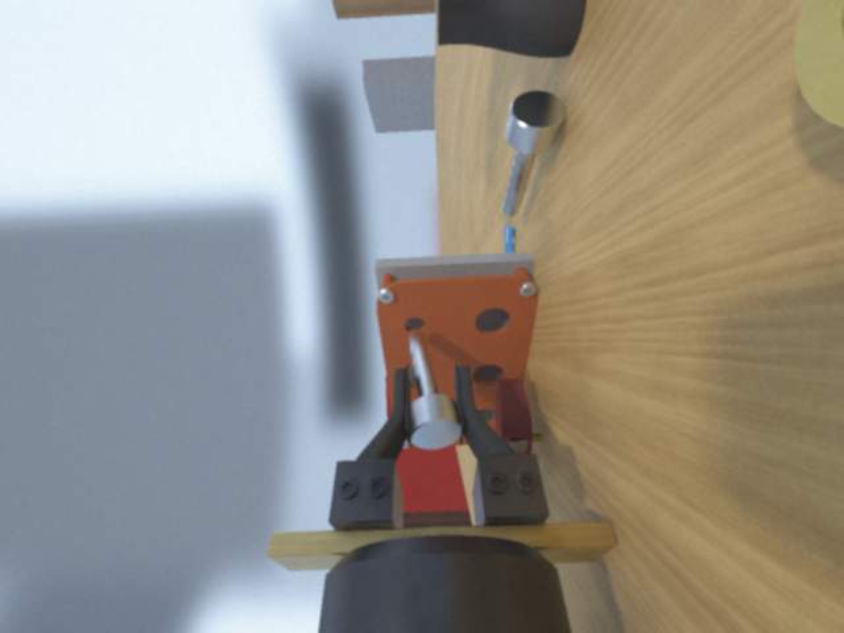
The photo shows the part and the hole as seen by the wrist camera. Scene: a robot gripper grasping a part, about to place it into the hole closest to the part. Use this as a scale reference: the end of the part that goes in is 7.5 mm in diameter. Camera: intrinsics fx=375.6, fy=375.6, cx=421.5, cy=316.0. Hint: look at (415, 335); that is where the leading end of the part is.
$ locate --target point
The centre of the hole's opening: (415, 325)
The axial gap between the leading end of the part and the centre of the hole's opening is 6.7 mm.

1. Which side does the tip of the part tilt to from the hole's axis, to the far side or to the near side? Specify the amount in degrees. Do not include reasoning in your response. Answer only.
1° to the near side
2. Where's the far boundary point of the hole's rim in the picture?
(414, 333)
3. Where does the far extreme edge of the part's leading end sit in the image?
(415, 341)
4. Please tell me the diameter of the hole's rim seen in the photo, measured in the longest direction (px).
21
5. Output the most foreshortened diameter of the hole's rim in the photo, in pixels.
16
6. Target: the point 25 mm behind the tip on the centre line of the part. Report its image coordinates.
(425, 378)
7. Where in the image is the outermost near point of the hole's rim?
(415, 317)
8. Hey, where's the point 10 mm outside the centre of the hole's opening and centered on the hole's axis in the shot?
(414, 340)
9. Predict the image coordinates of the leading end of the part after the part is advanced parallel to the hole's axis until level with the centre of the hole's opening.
(415, 325)
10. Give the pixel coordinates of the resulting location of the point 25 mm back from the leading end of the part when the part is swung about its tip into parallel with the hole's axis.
(415, 378)
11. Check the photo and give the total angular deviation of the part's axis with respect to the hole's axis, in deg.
9
